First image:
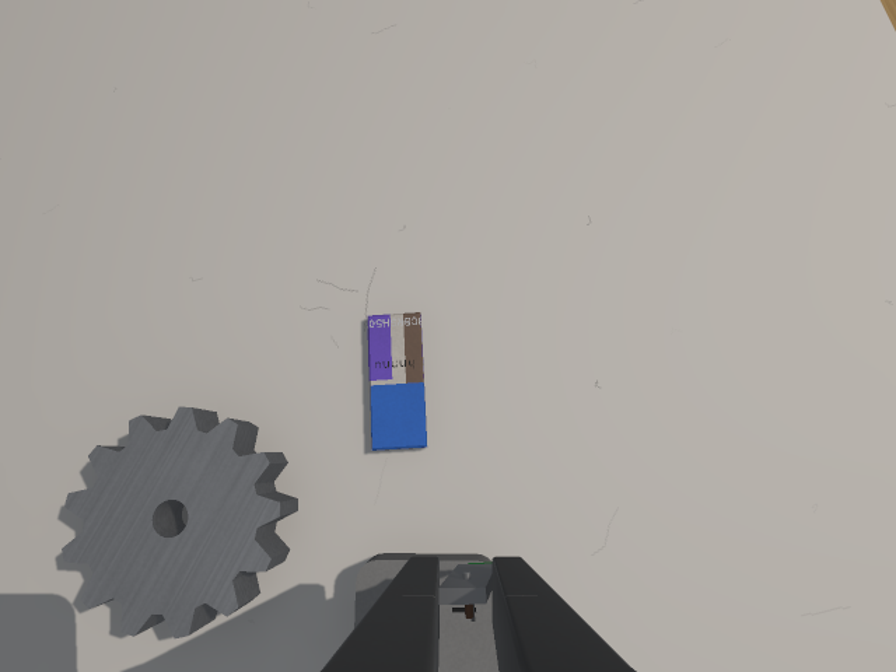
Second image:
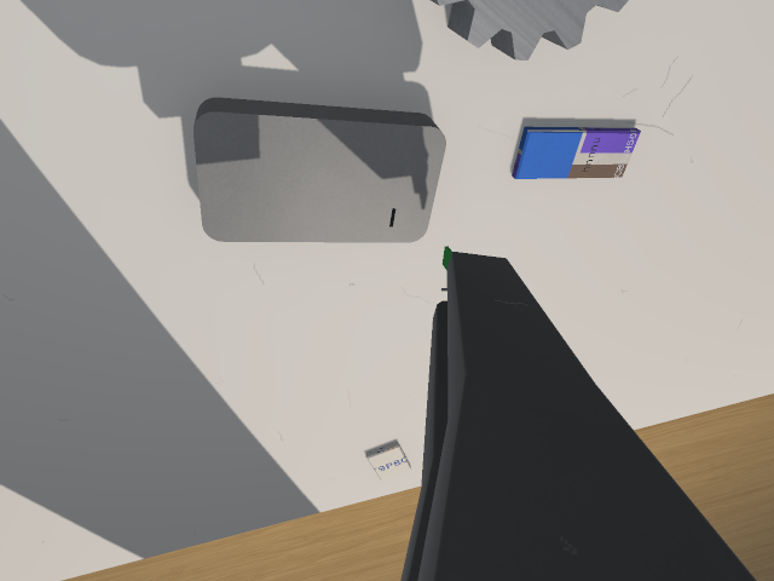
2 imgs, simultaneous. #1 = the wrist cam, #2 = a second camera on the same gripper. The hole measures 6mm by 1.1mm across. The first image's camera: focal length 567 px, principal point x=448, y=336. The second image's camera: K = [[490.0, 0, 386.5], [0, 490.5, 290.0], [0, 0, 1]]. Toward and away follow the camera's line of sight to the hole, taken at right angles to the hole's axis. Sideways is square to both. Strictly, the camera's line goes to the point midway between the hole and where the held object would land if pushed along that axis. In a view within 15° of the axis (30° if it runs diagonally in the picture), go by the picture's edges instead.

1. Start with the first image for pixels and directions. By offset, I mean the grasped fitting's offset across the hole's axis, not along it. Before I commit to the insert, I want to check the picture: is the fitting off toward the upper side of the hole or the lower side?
It's off toward the upper side in the picture.
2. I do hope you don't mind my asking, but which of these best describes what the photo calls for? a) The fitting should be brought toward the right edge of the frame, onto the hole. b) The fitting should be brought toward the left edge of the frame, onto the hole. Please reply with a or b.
b
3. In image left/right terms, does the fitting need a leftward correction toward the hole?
Yes
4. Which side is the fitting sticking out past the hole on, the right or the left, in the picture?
right
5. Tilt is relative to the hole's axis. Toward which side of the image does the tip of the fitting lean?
Right
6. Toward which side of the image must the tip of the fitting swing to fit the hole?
Left
